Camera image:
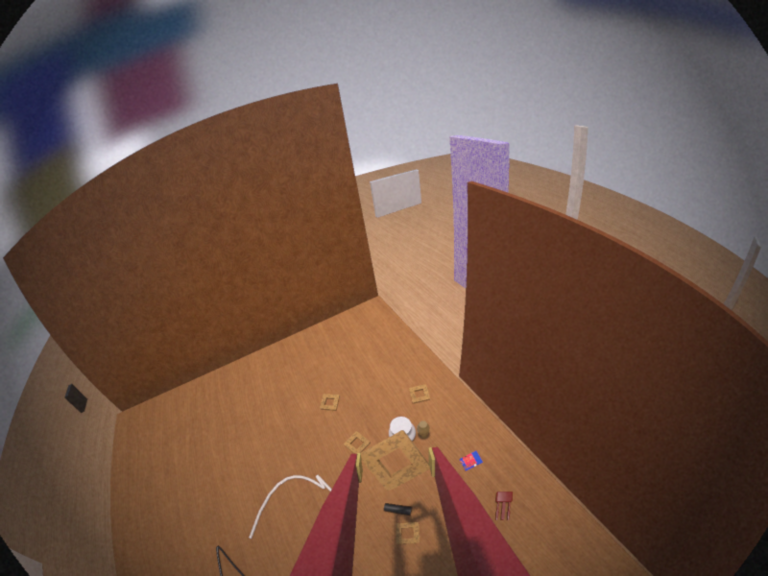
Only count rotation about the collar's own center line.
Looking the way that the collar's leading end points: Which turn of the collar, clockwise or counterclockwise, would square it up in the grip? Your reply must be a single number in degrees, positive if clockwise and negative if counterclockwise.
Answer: 29
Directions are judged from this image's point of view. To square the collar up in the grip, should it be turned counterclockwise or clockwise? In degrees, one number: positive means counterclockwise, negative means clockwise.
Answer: -29
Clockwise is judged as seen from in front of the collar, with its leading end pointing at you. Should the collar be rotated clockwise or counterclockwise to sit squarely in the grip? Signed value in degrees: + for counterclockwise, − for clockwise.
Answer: 29
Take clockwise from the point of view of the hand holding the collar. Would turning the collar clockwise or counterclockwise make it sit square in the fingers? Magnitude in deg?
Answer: 29° clockwise
